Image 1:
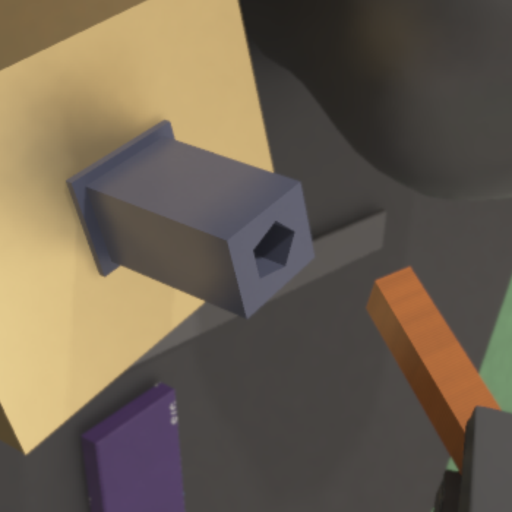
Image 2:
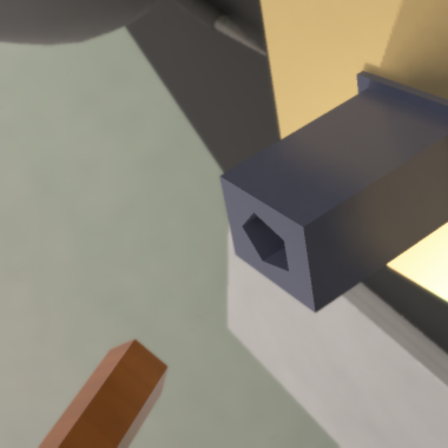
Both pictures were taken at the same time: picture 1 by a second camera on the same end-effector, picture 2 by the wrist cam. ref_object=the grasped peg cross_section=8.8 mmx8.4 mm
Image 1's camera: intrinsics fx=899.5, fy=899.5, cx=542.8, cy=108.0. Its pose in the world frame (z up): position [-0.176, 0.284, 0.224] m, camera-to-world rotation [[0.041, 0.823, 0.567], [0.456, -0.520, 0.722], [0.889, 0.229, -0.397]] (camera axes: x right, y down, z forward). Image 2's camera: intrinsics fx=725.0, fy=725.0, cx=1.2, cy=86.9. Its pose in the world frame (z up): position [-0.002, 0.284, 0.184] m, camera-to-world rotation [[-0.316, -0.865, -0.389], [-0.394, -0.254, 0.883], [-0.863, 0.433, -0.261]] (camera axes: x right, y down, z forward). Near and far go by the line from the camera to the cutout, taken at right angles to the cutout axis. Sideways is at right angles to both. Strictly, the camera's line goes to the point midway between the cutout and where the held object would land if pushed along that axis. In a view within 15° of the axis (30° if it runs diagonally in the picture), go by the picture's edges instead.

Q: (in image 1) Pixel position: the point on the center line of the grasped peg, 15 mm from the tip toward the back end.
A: (440, 368)
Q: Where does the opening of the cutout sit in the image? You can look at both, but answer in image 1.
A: (274, 249)
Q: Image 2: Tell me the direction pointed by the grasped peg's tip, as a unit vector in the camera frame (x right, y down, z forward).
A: [0.58, -0.37, 0.73]
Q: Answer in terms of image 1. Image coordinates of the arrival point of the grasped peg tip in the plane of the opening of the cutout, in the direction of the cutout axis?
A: (258, 239)
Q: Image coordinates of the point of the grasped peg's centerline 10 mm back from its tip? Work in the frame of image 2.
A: (105, 417)
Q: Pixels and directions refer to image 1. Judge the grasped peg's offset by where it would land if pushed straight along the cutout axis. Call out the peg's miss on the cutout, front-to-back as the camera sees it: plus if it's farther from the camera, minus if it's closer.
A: -5 mm
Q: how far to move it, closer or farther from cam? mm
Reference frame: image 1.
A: farther, 5 mm
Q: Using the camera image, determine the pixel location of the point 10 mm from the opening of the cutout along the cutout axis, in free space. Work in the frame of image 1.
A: (323, 268)
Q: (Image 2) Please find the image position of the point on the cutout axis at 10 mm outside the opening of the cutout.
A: (212, 276)
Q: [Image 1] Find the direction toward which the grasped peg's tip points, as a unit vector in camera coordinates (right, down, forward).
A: [-0.53, -0.58, 0.62]
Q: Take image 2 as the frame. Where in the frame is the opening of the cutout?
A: (265, 242)
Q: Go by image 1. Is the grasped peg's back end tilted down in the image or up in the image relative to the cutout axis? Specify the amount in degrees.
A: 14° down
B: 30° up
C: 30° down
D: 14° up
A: C
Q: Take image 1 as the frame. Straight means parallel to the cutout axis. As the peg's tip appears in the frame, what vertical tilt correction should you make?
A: Tip tilted down
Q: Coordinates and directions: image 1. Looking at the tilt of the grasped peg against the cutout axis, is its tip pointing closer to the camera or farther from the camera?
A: Farther
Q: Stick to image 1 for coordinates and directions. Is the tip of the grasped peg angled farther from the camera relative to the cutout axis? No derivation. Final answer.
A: Yes
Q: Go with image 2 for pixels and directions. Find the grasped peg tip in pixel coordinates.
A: (139, 365)
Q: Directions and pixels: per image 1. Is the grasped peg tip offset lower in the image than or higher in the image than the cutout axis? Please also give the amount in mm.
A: 1 mm higher
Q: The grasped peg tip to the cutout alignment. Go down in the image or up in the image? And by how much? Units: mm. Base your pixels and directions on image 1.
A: 1 mm down
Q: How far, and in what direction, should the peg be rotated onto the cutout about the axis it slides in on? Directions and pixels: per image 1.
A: 15 degrees counterclockwise
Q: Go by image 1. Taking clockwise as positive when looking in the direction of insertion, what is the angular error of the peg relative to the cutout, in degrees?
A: 15°
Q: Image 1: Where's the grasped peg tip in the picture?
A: (393, 290)
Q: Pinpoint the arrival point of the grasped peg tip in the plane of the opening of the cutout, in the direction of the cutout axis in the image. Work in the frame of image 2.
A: (282, 272)
